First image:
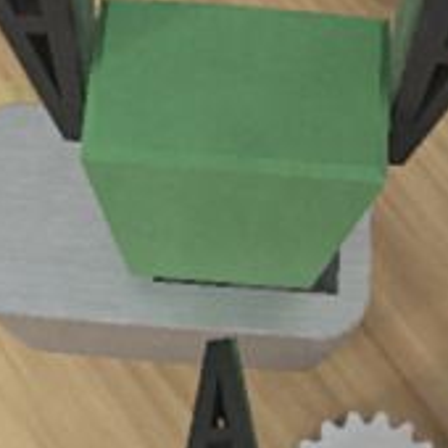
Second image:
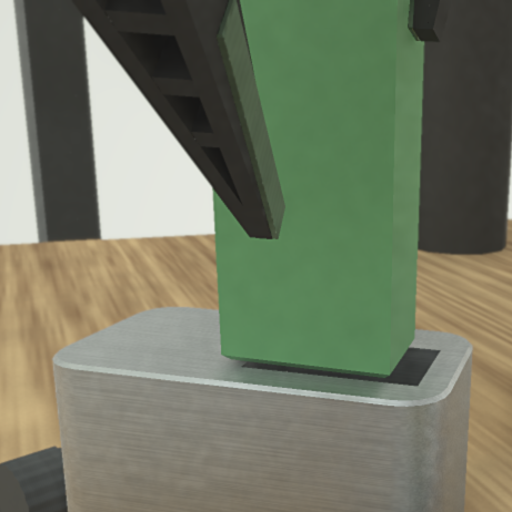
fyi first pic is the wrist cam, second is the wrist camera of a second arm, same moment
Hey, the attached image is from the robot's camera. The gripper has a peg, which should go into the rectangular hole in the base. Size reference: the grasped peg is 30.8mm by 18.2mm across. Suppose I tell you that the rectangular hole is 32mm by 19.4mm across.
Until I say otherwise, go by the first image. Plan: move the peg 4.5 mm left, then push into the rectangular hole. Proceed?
No. That move goes the wrong way. Tilt the peg's top 2.8 degrees away from the camera, pivoting on its tip. Move the peg 4.5 mm right. Then push it straight in.

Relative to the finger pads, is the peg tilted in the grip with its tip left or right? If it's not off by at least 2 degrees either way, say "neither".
neither
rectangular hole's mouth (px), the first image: [249, 234]
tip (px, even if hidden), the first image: [223, 231]
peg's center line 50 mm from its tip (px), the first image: [233, 143]
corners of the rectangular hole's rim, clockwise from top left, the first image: [162, 174], [342, 188], [338, 295], [152, 281]
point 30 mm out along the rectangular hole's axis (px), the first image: [257, 180]
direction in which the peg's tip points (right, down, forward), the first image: [-0.04, 0.23, 0.97]
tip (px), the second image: [322, 352]
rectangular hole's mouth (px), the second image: [345, 358]
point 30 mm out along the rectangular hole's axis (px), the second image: [346, 196]
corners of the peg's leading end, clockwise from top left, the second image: [231, 359], [267, 329], [407, 345], [384, 377]
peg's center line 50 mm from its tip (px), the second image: [319, 71]
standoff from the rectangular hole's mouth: 0.7 mm
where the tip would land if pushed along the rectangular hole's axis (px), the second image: [322, 355]
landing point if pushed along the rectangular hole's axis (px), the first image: [223, 232]

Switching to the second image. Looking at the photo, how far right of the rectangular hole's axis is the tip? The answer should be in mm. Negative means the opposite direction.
-4.2

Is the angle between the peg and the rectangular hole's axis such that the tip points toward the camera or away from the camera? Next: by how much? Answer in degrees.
away, 2.9 degrees

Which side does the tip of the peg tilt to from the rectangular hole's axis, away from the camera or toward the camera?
away
